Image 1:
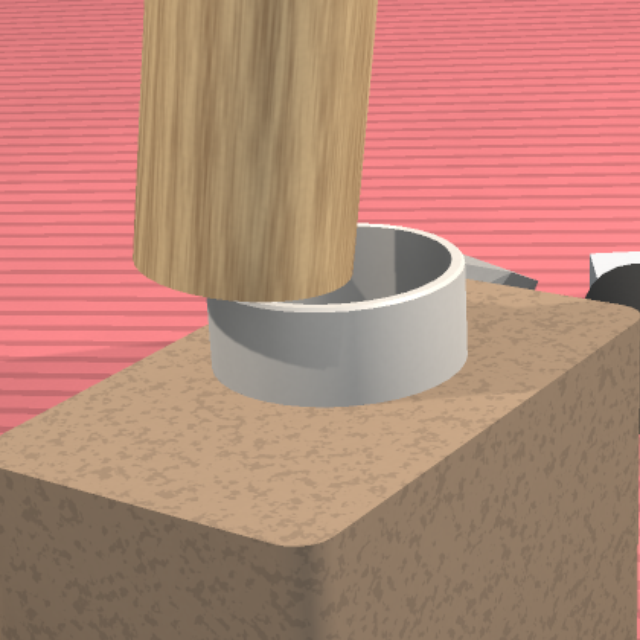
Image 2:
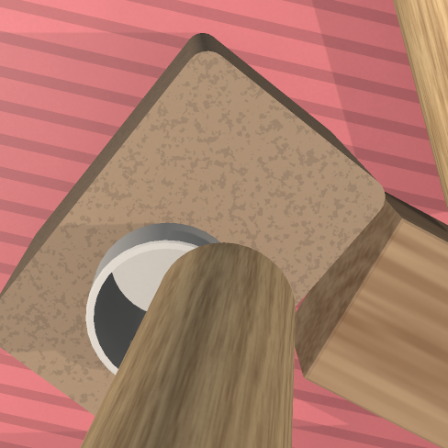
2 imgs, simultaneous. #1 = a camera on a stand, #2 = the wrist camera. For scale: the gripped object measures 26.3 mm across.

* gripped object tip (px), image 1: (242, 263)
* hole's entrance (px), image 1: (333, 263)
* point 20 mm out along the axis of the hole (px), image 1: (325, 101)
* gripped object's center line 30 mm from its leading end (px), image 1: (259, 13)
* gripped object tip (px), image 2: (225, 309)
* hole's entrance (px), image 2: (167, 319)
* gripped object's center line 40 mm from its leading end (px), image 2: (200, 410)
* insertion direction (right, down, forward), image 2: [0.02, -0.21, 0.98]
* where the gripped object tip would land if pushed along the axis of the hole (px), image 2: (224, 305)
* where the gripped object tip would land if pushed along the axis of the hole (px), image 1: (243, 278)

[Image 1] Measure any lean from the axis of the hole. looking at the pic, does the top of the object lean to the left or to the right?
right

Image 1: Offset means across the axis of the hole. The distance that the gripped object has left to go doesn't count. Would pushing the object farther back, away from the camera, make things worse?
No

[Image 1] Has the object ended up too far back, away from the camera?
No

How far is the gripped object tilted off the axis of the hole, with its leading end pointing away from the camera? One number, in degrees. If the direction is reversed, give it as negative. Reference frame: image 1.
0

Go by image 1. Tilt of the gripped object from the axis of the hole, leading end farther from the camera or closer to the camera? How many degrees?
0°

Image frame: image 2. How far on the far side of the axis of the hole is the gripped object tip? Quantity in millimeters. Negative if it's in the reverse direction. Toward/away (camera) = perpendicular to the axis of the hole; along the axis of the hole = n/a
-2.5

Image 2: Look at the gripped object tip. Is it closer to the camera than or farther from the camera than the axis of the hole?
closer

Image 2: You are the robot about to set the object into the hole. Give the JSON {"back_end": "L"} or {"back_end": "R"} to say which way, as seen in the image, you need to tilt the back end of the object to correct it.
{"back_end": "R"}
